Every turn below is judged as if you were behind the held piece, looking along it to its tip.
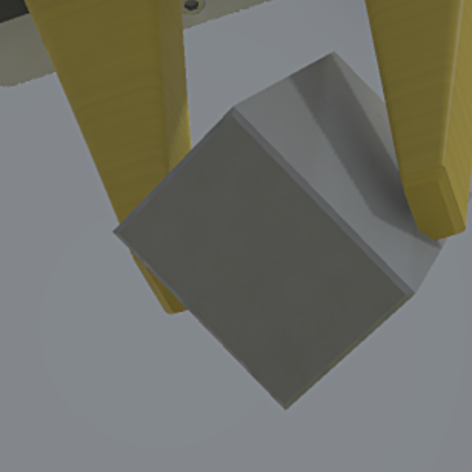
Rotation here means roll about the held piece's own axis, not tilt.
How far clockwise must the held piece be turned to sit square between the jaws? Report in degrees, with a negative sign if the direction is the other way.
-27.9
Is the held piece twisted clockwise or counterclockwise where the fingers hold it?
Clockwise
